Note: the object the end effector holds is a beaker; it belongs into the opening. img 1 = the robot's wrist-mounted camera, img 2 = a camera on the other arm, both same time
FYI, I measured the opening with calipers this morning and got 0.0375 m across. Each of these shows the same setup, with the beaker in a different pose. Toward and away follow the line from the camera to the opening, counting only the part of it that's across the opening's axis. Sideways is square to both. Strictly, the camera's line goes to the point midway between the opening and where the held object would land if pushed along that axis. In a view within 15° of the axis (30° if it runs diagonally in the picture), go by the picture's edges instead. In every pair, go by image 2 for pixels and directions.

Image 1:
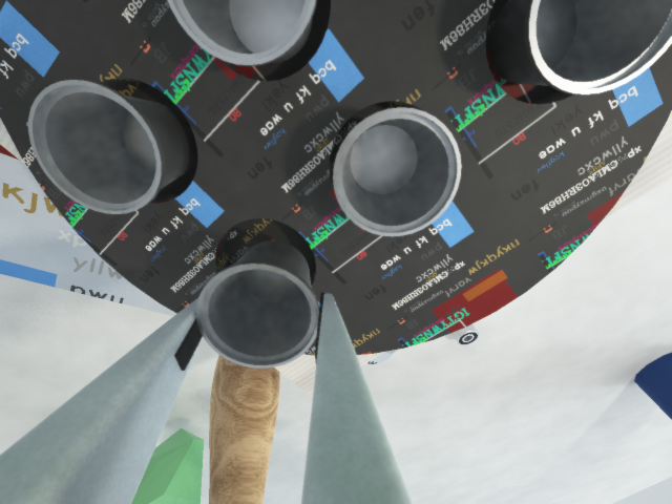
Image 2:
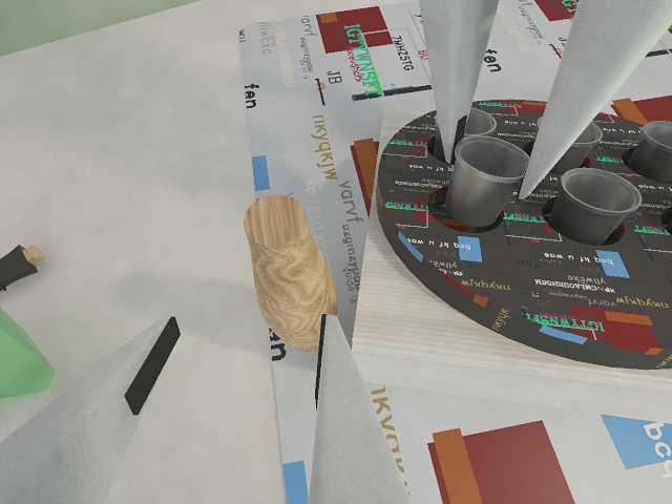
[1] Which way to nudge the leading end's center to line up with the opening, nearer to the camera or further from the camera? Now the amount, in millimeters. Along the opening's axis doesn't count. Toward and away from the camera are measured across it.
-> Further, 3 mm

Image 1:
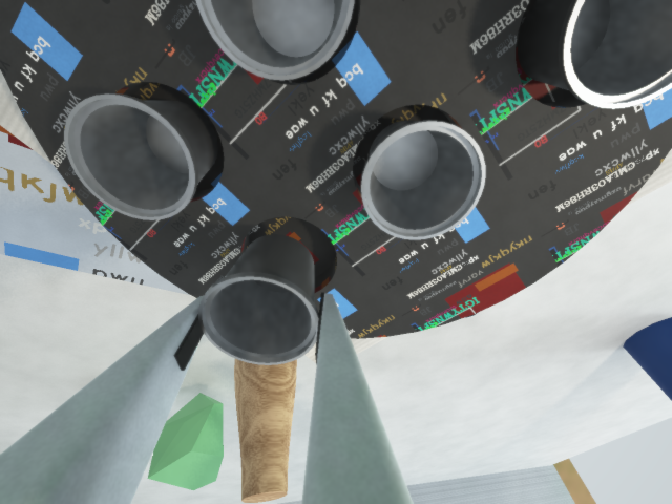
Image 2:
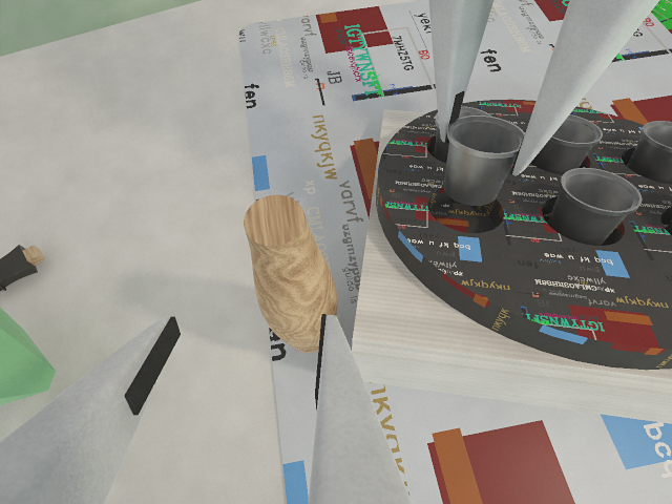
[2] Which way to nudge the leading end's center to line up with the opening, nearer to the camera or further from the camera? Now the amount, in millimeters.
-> Nearer, 4 mm

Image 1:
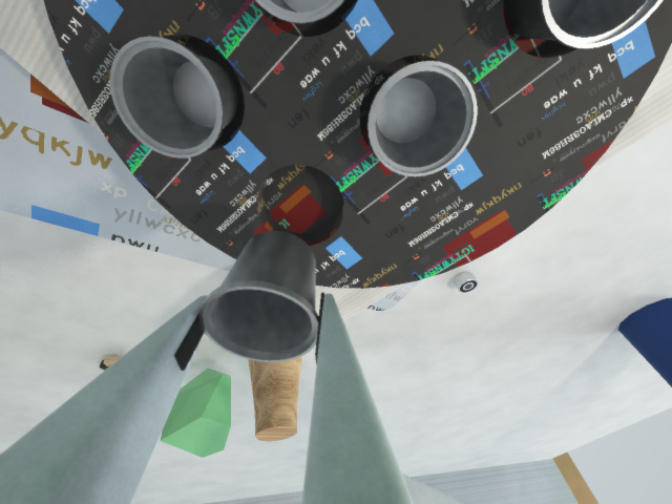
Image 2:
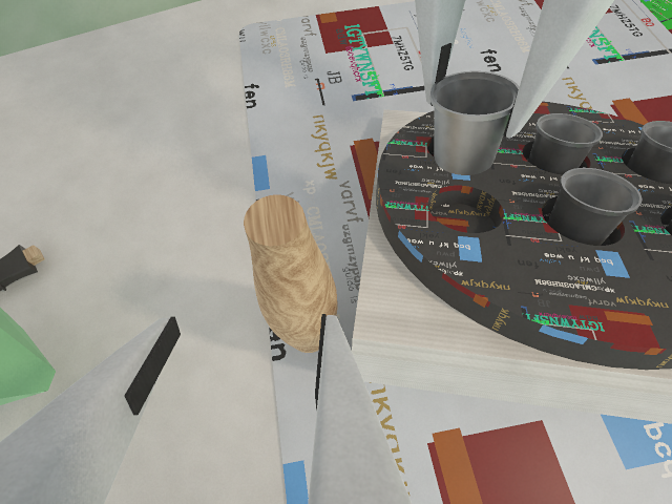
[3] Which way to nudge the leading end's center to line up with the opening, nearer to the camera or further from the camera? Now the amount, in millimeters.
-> Further, 4 mm
